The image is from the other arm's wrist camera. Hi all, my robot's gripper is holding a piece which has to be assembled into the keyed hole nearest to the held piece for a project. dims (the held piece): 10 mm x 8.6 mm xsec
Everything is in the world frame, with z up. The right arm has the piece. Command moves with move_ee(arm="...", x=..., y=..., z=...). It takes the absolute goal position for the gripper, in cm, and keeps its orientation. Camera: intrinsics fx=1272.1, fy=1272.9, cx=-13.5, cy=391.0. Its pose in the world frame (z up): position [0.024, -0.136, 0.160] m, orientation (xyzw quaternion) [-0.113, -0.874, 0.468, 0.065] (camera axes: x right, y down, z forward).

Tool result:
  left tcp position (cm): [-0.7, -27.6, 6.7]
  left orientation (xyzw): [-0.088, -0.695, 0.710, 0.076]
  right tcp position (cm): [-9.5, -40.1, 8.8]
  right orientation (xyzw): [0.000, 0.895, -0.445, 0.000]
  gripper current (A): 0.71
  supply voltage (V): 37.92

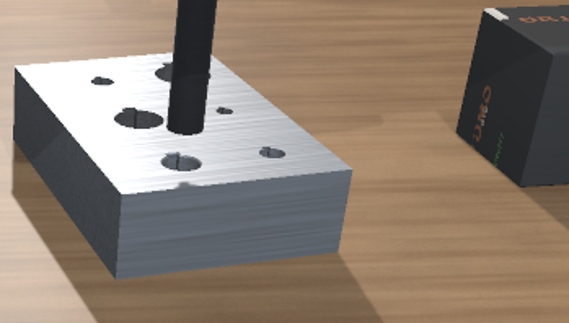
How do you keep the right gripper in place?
move_ee(arm="right", x=-9.5, y=-40.1, z=8.8)
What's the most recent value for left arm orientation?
[-0.088, -0.695, 0.710, 0.076]
